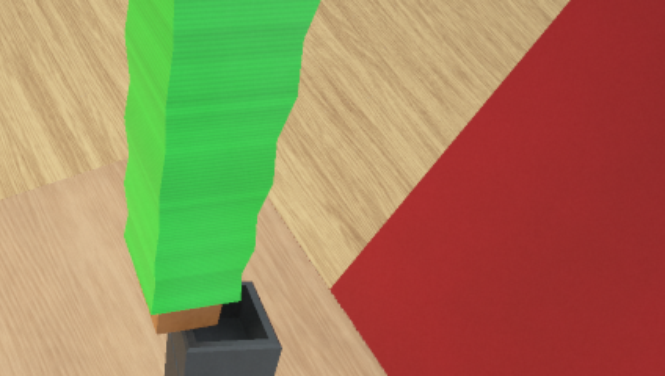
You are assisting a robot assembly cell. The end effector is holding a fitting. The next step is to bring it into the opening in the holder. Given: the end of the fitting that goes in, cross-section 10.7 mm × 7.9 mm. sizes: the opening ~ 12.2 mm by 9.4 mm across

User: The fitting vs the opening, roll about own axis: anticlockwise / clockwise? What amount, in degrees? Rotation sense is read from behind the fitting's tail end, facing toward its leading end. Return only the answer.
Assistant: anticlockwise, 9.0 degrees
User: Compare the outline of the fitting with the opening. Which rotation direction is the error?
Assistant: Counterclockwise
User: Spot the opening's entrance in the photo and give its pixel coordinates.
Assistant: (222, 311)
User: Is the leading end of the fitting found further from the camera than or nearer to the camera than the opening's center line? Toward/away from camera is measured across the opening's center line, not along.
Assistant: nearer
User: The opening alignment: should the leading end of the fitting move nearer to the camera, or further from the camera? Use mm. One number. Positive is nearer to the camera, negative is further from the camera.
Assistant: -2.0
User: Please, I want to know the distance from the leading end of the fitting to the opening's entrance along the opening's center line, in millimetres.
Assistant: 2.3 mm
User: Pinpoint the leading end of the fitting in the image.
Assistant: (174, 301)
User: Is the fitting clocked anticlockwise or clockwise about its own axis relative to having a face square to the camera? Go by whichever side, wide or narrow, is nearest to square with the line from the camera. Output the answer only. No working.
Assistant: anticlockwise
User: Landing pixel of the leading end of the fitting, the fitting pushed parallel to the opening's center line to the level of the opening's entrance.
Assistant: (173, 315)
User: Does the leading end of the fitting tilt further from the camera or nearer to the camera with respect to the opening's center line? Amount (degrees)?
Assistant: further, 10.2 degrees
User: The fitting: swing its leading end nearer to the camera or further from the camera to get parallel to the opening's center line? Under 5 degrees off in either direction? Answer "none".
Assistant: nearer
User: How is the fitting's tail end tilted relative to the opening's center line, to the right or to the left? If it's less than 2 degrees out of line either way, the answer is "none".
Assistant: right
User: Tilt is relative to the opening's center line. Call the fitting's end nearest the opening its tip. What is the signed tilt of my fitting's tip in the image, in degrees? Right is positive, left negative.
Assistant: -2.5°
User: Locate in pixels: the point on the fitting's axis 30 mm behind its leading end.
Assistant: (207, 40)
